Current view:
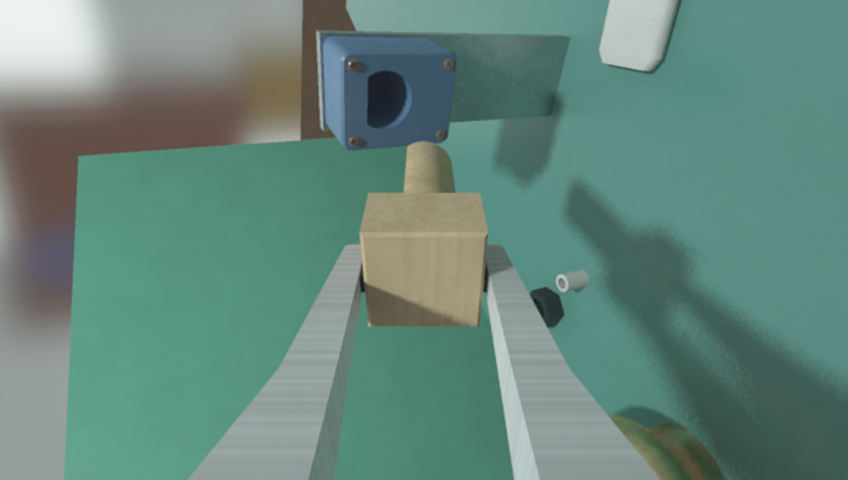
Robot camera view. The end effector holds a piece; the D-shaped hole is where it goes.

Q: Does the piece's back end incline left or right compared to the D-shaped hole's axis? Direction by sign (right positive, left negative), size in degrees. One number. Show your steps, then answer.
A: Leading end at (423, 168)
50 mm back along its center line: (423, 226)
If it were straight, that would be at (478, 225)
The difference has a component of 51.1 px left
At about 2.56 px/mm, that's 51.1 / 2.56 = 20.0 mm
Its back end leans asin(20.0 / 50) = 24° that way, so its leading end points right
So: -24

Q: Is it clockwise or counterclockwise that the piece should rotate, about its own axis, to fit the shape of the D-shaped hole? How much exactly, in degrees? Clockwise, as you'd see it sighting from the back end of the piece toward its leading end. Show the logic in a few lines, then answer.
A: Across its leading end, its midline runs from (401, 168) to (446, 168)
Matched to the D-shaped hole, that would run from (401, 166) to (445, 170)
So it's rolled about 5° counterclockwise
So: 5° clockwise

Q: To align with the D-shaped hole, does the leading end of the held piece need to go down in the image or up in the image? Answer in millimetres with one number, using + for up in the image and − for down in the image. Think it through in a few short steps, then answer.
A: Leading end at (423, 168), D-shaped hole at (384, 100)
Gap along the axis ≈ 35.0 mm
Pushed straight in, it lands at (396, 139)
Its miss has a component of 40.4 px down in the image
Scale that way ≈ 1.97 px/mm
Offset = 40.4 / 1.97 = 20.5 mm
So: 20.5

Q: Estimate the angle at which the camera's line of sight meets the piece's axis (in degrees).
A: 24

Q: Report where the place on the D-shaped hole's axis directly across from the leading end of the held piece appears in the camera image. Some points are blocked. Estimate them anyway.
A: (412, 126)
